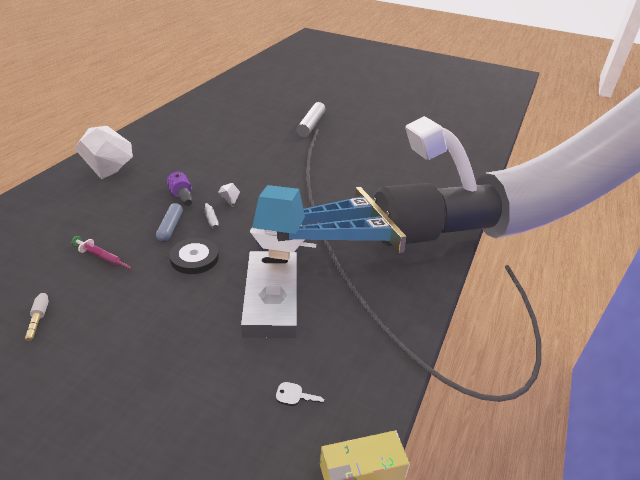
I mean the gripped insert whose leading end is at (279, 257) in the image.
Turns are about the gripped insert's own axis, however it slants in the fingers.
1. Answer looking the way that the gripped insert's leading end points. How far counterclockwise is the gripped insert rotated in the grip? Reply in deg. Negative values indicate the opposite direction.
-28
